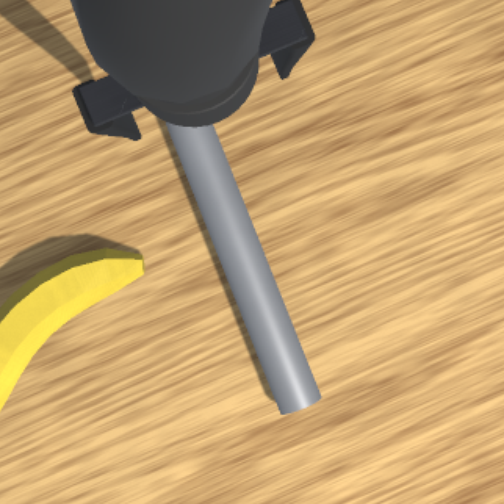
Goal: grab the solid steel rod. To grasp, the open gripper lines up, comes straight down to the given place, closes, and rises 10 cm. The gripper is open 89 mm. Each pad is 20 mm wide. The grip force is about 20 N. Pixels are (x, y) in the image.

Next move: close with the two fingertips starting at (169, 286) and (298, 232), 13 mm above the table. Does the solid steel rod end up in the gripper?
Yes
